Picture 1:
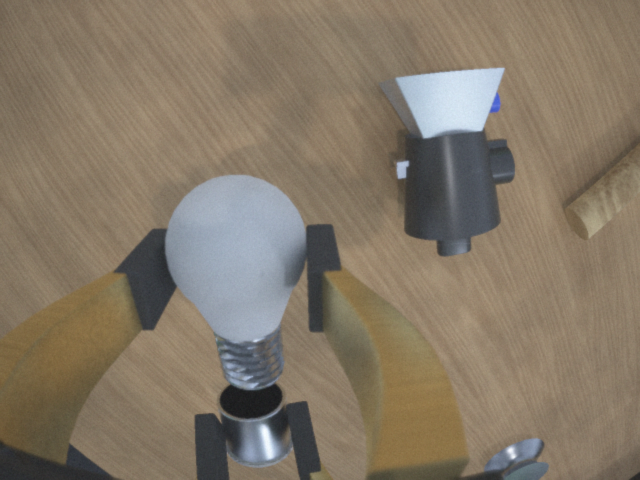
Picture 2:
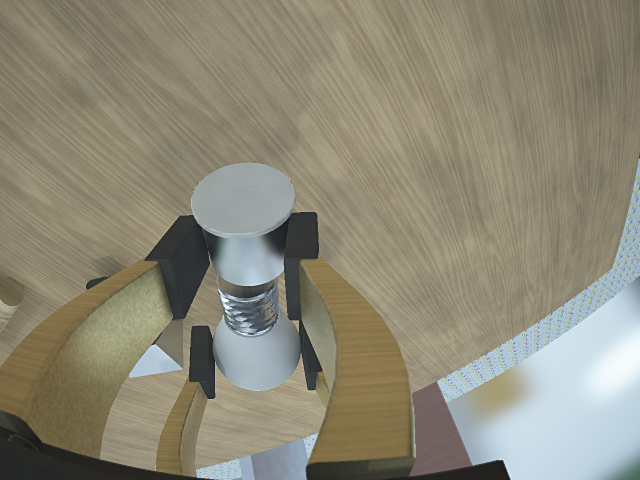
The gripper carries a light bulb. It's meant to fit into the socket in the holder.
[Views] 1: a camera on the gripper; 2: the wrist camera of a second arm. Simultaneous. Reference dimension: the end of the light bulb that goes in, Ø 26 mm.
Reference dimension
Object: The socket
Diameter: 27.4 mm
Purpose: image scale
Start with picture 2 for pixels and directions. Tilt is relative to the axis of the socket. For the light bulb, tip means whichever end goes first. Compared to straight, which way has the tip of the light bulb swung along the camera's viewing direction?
Away from the camera
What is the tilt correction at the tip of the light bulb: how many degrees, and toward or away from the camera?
8° toward the camera
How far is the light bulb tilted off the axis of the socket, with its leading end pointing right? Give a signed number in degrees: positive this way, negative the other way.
2
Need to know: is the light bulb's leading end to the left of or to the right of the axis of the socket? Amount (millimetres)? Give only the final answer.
3.1 mm left
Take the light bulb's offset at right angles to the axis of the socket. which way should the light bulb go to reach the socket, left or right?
right
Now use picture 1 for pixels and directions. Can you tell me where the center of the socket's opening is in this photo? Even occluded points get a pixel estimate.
[250, 397]
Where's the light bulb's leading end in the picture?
[253, 368]
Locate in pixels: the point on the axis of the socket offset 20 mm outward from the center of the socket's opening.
[244, 359]
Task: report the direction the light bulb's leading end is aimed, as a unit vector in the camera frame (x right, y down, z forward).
[0.01, 0.92, 0.39]
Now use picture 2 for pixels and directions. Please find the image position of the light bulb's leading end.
[246, 275]
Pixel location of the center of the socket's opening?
[250, 252]
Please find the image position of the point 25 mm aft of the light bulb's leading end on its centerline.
[251, 312]
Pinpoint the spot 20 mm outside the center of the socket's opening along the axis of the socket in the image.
[255, 282]
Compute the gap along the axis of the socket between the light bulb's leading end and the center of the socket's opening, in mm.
15.3
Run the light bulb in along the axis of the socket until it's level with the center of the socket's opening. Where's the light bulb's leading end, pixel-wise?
[242, 252]
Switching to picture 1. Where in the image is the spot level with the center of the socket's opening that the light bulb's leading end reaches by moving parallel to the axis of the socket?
[258, 396]
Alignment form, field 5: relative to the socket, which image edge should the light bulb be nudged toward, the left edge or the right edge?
Left edge
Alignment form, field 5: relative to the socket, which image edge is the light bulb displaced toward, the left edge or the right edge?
Right edge
